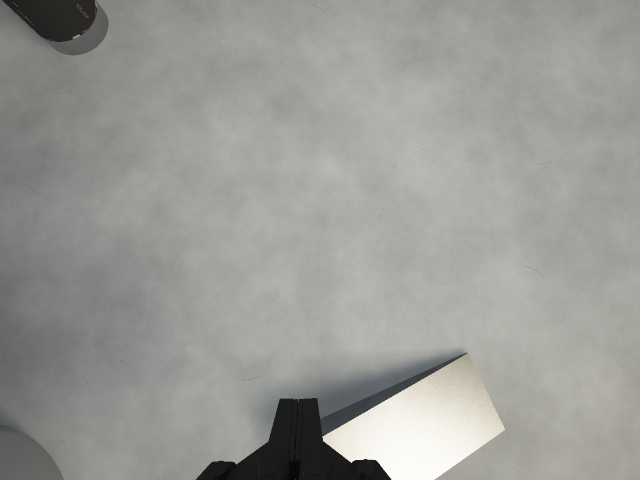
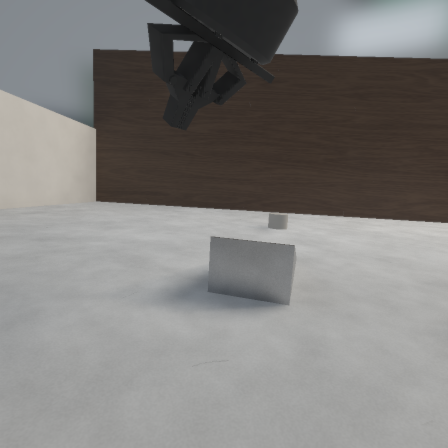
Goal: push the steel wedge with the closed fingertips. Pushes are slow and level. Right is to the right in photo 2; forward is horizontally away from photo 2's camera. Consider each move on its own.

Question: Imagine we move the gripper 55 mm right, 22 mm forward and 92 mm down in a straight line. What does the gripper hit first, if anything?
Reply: The steel wedge

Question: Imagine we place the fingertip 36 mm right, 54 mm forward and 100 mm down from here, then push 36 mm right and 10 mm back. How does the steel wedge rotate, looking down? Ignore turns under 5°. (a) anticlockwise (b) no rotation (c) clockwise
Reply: c

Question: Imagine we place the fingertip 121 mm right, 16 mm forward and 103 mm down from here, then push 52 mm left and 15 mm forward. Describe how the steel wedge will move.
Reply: It slides, and turns counterclockwise by about 25° (seen from above).
